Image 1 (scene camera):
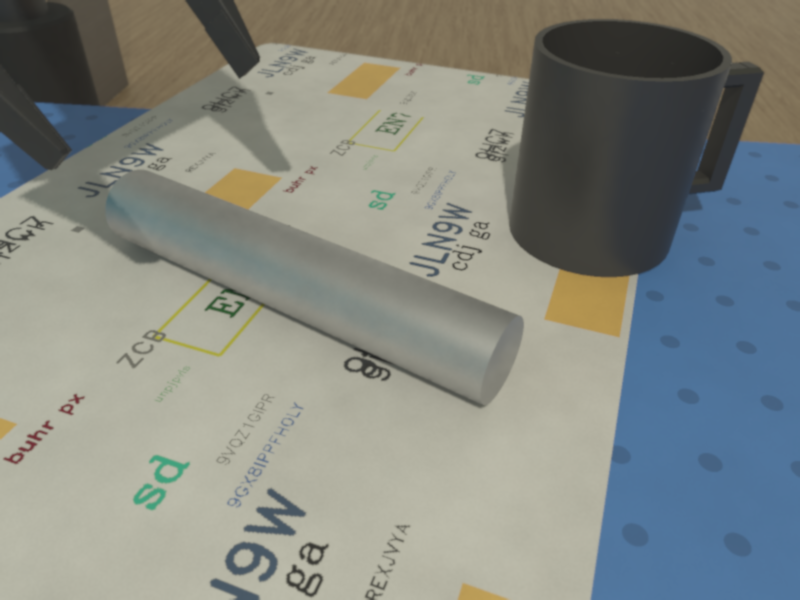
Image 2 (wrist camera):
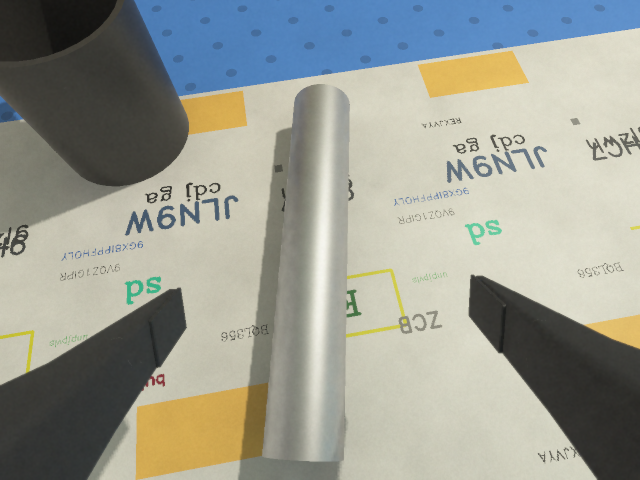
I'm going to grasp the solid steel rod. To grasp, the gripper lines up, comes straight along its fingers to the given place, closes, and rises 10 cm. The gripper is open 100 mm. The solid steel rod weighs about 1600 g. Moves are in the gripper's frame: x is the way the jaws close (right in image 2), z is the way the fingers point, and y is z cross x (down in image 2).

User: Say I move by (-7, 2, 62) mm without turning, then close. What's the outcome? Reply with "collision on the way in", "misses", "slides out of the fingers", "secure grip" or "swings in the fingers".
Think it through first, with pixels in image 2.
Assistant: Open fingertips: (210, 259) and (410, 250)
Their height above the table: 35 mm
Way in: clear.
The fingers overlap it by 8 mm from their tips.
They meet a corner or a slope.
That's too steep for friction to hold.
Answer: slides out of the fingers

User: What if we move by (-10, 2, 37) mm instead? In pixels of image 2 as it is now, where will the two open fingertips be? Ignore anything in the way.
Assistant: (189, 276) and (416, 266)

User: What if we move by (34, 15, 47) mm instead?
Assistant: (291, 291) and (504, 281)

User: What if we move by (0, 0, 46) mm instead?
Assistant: (215, 265) and (433, 256)

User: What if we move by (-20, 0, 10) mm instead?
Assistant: (139, 299) and (406, 287)

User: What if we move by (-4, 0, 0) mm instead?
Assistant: (172, 308) and (456, 295)

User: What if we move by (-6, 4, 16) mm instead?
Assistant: (181, 300) and (437, 289)

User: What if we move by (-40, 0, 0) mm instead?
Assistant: (72, 312) and (355, 300)

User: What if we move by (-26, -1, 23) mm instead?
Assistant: (136, 285) and (383, 274)
